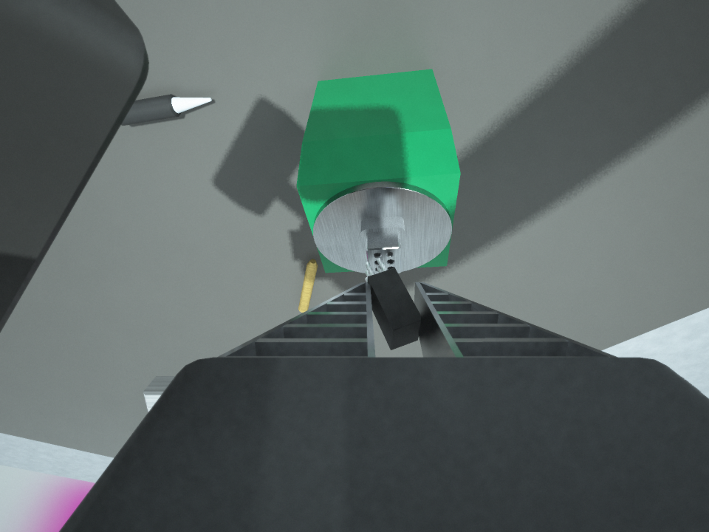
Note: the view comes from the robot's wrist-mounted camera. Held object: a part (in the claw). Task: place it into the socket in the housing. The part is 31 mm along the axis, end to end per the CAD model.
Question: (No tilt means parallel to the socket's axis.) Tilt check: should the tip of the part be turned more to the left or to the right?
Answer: right

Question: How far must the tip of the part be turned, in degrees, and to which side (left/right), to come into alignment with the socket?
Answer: 21 degrees, right

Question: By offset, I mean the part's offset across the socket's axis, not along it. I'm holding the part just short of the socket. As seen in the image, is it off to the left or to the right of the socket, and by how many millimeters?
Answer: To the left, 5 mm

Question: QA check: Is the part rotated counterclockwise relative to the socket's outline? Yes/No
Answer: No

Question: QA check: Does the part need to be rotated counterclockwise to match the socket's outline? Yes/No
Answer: Yes

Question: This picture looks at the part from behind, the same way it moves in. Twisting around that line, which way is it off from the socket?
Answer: Clockwise.
